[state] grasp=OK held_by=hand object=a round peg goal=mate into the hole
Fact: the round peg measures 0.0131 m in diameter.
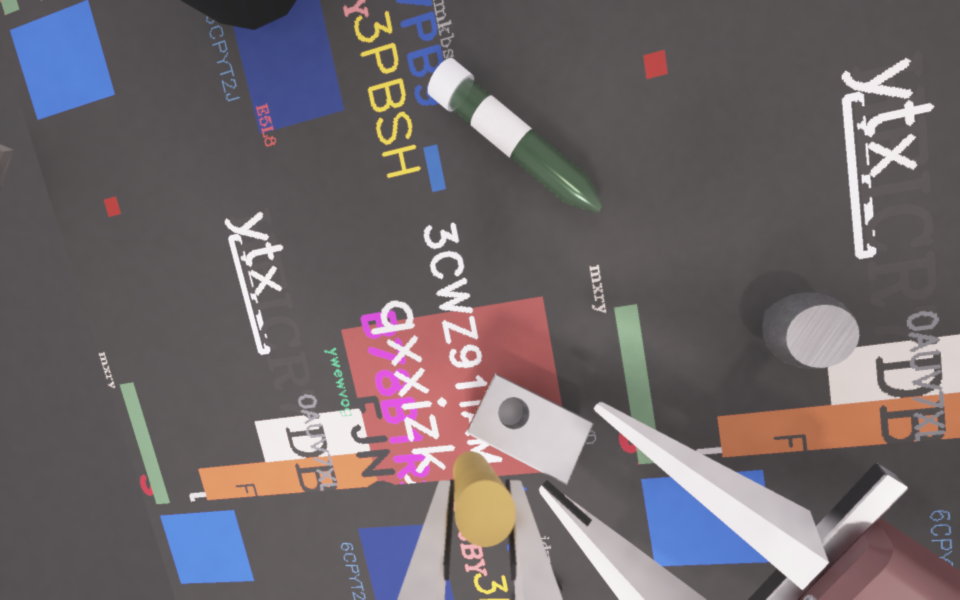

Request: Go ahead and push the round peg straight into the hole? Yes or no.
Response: No. Tilt the round peg's back end 4 degrees left, pivoting on its tip. Move the round peg 18.4 mm right and 18.5 mm up in the image. Then slide it straight in.
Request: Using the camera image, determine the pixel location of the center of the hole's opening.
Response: [513, 413]
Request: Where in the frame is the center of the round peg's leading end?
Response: [471, 470]
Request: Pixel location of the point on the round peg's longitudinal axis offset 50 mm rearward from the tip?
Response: [480, 498]
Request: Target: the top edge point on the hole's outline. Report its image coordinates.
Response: [513, 397]
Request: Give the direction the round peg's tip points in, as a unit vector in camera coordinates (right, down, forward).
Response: [-0.07, 0.24, 0.97]
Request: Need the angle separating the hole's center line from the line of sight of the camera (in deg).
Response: 5 degrees
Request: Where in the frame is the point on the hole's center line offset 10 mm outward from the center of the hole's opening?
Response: [515, 413]
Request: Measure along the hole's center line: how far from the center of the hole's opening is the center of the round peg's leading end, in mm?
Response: Unclear from nearly end-on: probably 21 to 42 mm. A side view would help.
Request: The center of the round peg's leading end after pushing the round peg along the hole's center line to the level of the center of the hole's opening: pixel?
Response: [472, 456]
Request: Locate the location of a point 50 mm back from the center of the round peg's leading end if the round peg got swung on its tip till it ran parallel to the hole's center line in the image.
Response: [467, 503]
